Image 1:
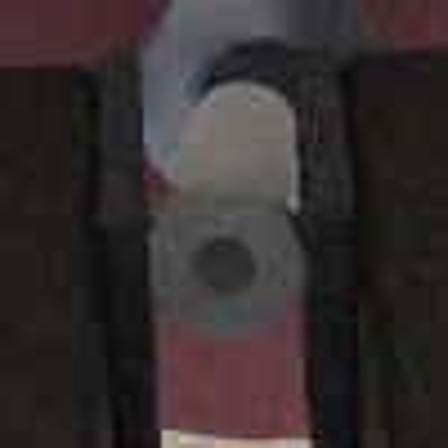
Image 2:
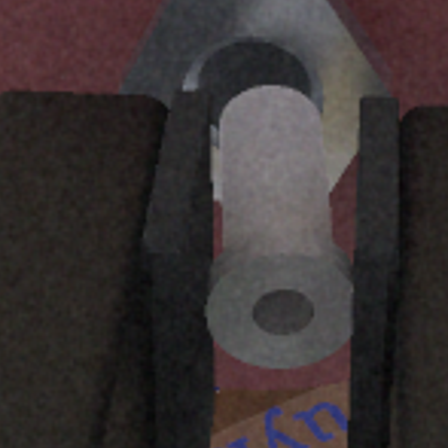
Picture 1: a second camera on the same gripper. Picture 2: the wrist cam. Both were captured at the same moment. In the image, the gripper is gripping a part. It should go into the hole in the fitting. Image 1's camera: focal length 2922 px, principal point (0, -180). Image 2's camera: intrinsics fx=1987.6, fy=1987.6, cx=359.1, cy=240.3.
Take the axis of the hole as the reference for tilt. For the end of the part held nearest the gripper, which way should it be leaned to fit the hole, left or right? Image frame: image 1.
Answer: right
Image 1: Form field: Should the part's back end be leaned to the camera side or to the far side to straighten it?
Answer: The back end should be leaned 5.8° to the far side.
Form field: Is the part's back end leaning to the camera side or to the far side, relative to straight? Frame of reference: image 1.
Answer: The back end leans 5.8° to the camera side.
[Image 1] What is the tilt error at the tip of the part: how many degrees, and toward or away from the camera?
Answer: 5.8° away from the camera
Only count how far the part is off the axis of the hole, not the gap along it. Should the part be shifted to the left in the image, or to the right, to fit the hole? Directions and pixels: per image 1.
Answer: It should be shifted to the right.
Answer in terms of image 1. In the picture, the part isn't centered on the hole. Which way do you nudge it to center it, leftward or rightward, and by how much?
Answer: Rightward, 1.2 mm
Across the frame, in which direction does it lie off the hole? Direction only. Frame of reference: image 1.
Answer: left
